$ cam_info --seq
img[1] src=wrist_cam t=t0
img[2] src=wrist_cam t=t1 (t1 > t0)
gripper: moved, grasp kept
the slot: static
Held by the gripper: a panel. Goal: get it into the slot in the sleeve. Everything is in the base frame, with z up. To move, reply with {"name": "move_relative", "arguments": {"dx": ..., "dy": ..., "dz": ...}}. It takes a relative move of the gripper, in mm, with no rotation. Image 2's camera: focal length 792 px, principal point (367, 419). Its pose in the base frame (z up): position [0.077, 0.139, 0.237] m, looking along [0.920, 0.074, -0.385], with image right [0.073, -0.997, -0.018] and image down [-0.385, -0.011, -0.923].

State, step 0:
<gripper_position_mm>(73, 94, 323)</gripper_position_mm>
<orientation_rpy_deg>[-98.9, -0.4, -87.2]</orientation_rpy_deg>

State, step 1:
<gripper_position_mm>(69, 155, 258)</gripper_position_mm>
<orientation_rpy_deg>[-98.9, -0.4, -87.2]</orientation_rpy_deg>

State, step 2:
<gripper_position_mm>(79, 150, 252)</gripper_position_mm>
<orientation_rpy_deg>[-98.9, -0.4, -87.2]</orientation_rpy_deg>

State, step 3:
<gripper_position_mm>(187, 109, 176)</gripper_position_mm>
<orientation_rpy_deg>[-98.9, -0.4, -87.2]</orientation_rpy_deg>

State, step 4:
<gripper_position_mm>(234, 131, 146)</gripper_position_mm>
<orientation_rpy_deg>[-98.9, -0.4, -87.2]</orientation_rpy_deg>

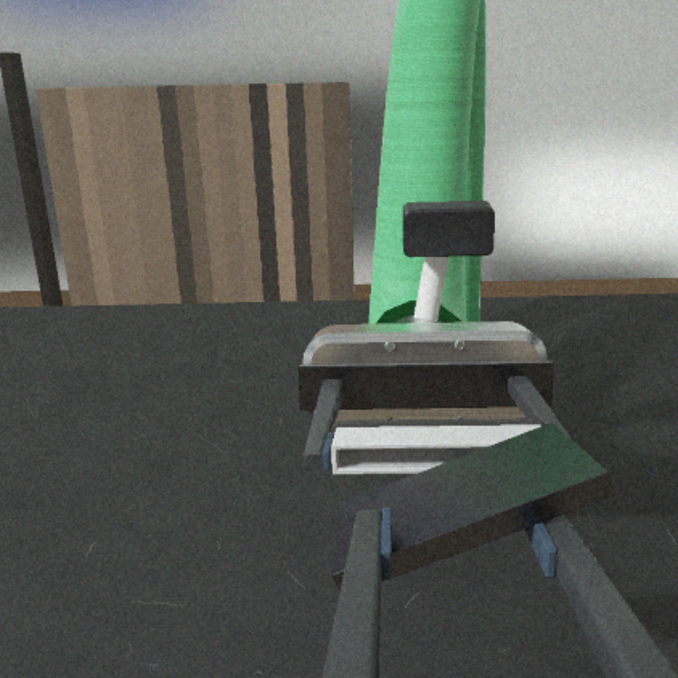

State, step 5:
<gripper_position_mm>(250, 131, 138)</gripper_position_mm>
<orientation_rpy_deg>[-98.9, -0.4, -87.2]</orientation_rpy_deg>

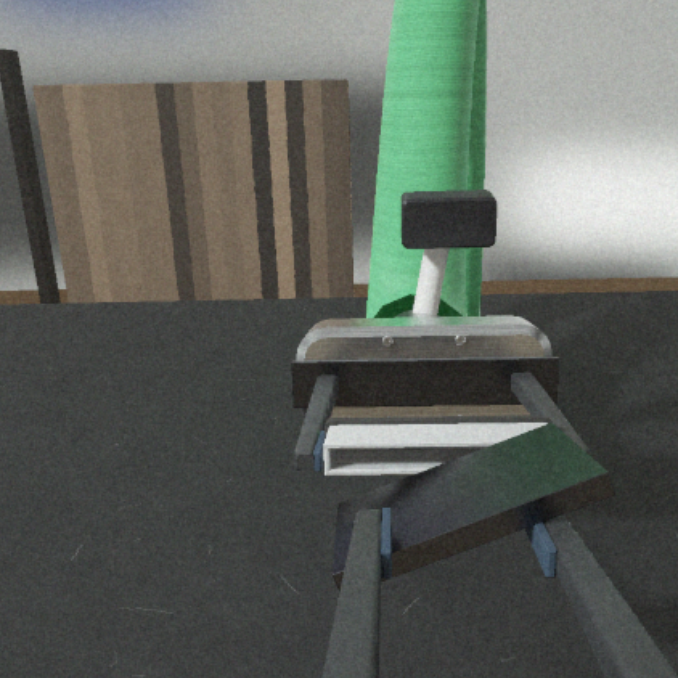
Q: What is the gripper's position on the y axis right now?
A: 131 mm
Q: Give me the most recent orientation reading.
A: [-98.9, -0.4, -87.2]
